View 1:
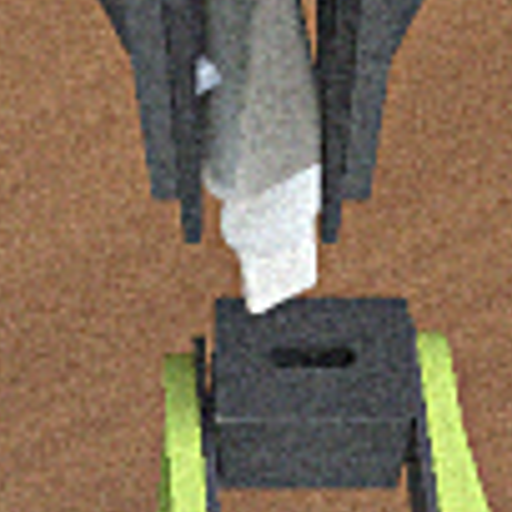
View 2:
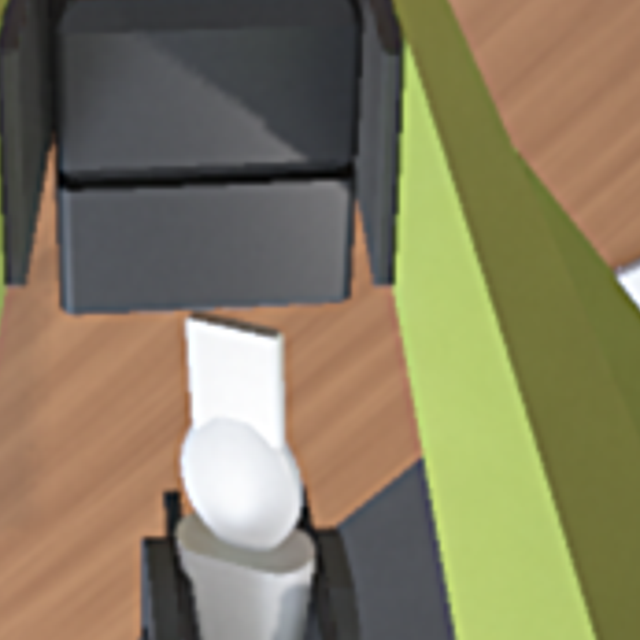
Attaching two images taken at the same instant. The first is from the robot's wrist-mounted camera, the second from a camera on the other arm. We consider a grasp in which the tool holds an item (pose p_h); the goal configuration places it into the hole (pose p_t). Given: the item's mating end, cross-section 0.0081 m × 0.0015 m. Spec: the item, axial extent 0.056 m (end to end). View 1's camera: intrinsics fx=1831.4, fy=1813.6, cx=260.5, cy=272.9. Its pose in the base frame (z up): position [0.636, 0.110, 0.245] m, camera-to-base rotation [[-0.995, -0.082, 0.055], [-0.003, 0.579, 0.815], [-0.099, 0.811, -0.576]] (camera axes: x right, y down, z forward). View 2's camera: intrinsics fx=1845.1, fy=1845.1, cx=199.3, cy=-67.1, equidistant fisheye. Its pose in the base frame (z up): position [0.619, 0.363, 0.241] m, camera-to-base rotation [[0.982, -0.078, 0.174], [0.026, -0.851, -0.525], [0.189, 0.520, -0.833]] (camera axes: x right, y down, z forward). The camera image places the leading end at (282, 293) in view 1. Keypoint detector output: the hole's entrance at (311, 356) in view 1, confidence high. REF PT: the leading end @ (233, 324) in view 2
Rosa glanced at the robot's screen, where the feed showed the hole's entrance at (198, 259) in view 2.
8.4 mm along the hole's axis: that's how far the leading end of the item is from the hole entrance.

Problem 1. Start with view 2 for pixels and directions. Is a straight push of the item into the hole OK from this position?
No. Swing the item's tail end 3° left and 5° to the near side, pivoting on its leading end. Twist it 29° clockwise, as seen from its tail end. Shift the item 2.8 mm left and 3.7 mm to the near side. Then push it straight in.

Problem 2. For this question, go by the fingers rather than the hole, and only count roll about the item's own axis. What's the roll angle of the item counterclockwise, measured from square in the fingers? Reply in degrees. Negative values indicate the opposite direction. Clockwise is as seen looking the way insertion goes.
29
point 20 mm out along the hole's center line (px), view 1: (317, 274)
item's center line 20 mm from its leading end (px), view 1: (270, 186)
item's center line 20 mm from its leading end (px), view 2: (242, 503)
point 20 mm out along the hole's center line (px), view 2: (196, 468)
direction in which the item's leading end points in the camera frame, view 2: [-0.05, -0.89, -0.46]
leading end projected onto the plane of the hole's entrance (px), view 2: (235, 234)
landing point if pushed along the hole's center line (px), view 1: (281, 327)

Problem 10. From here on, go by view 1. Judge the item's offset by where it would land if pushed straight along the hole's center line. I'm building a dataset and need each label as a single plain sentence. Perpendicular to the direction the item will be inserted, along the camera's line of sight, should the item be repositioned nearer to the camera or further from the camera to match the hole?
It should be repositioned nearer to the camera.

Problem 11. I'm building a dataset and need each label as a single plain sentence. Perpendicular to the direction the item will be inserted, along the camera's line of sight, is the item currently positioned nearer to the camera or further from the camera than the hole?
It is positioned further from the camera.
